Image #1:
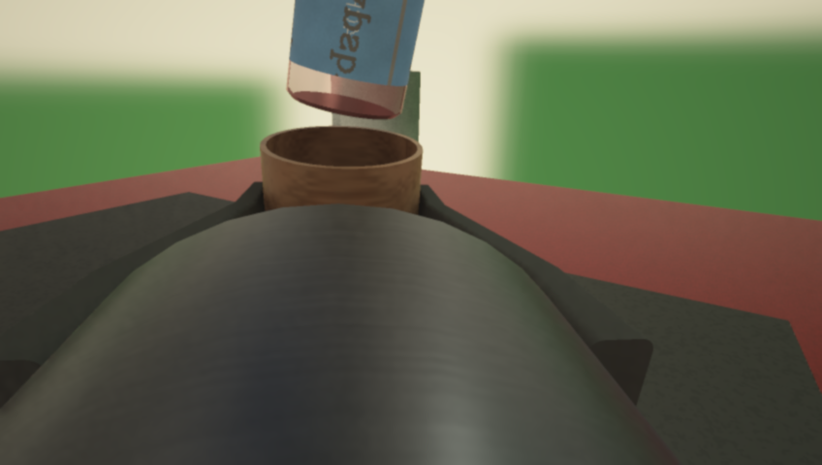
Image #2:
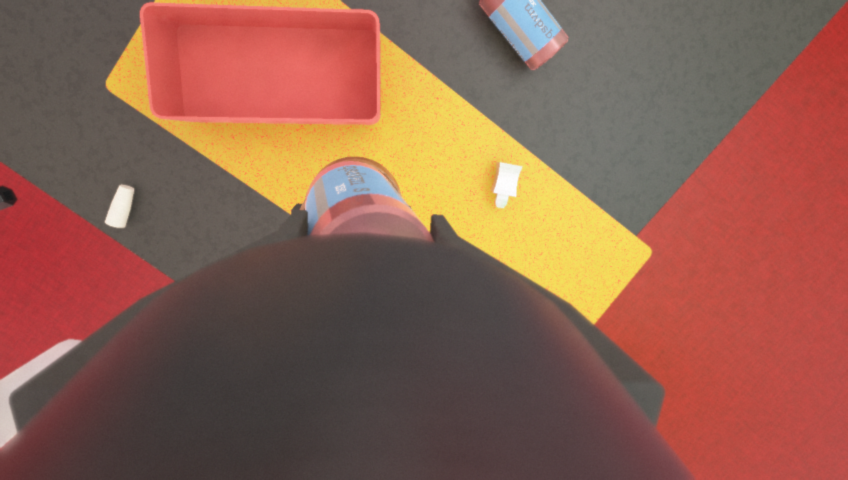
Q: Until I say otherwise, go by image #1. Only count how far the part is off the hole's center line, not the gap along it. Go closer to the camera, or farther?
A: Closer.
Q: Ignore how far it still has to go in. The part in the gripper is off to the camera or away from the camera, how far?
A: Away from the camera, 18.1 mm.
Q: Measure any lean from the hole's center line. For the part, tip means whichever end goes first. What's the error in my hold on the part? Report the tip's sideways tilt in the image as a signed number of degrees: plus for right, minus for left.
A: -9°
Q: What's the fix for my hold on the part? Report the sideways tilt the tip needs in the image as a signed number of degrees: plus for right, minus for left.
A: 9°
